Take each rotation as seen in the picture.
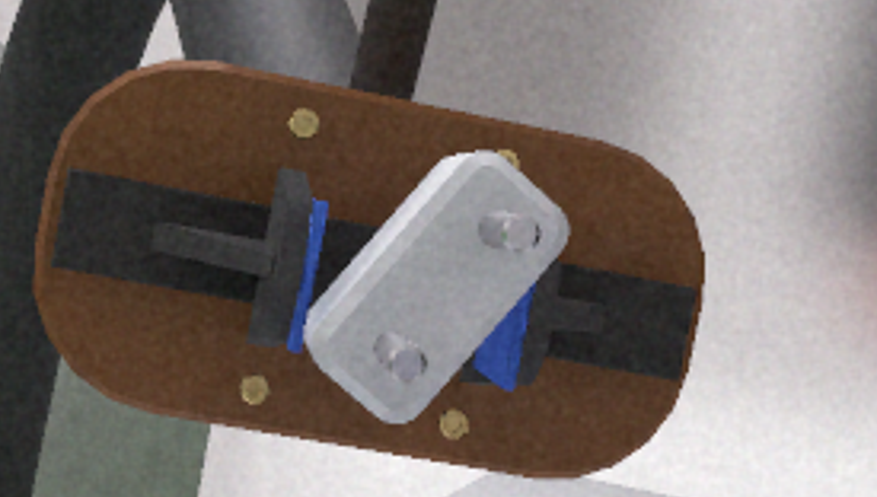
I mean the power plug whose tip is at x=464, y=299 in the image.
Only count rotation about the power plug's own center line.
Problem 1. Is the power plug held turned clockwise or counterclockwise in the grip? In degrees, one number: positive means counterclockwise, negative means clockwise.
-31
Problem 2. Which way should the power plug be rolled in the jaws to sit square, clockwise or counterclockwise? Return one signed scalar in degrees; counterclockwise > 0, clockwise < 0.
31
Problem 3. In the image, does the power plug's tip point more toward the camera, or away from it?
Toward
